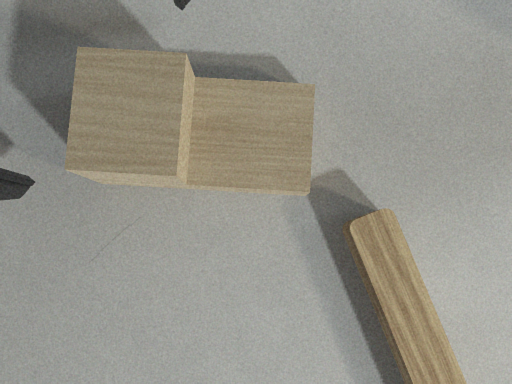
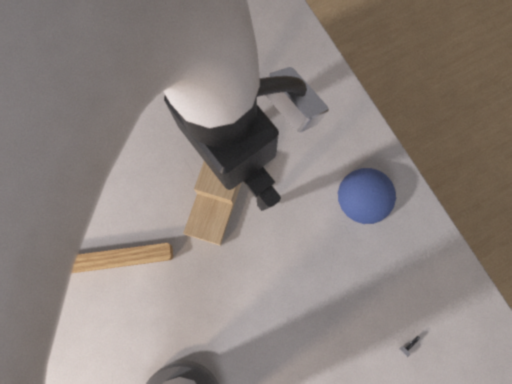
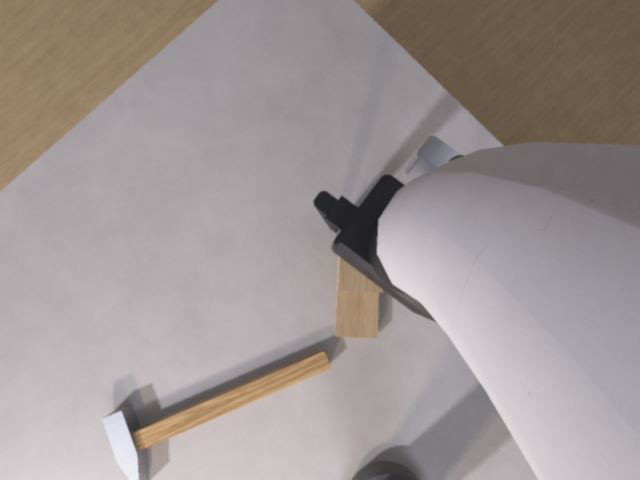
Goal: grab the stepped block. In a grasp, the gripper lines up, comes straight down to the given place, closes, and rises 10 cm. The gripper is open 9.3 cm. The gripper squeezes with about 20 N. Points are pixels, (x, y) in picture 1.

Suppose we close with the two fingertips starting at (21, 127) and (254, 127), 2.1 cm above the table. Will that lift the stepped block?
Yes

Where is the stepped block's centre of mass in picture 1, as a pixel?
(178, 129)
